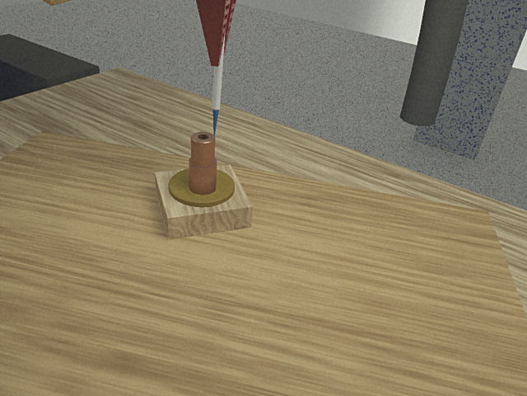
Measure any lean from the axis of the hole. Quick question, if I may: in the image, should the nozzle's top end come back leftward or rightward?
It should come back 2° leftward.
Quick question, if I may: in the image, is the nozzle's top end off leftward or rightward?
It is off 2° rightward.
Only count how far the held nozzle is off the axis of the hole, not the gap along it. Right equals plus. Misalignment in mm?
9.7 mm
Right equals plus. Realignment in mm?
-9.7 mm
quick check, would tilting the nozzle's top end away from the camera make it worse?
yes
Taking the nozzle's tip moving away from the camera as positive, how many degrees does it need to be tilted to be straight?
8°
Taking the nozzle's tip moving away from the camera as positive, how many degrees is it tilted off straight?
-8°
